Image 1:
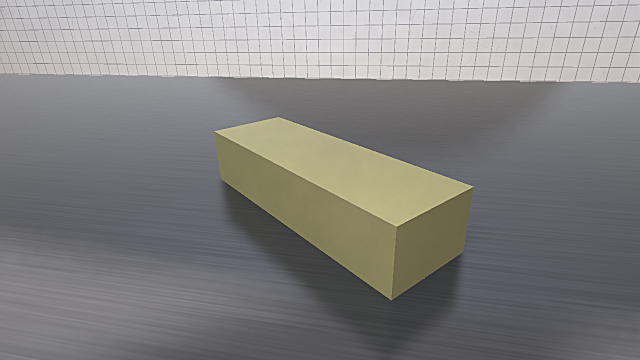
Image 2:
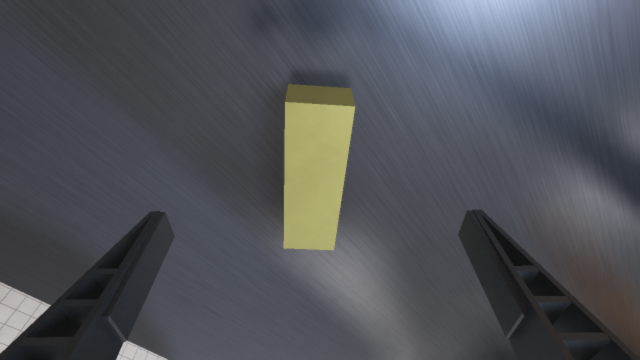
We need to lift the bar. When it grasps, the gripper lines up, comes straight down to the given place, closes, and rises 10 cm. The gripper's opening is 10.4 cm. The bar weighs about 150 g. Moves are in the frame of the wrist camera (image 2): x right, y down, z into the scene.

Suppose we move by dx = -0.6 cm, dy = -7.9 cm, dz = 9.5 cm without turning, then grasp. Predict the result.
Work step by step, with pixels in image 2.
Open fingertips: (228, 81) and (388, 81)
Their height above the table: 0.9 cm
Way in: clear.
The fingers overlap it by 2.0 cm from their tips.
They only catch its edge, so the first finger pushes it aside.
Answer: A finger catches its edge, and pushes it aside.

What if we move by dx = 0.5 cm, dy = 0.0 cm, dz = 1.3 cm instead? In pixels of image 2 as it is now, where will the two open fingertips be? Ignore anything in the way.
(197, 218) and (458, 216)

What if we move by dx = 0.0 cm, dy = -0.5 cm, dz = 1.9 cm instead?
(191, 206) and (442, 205)
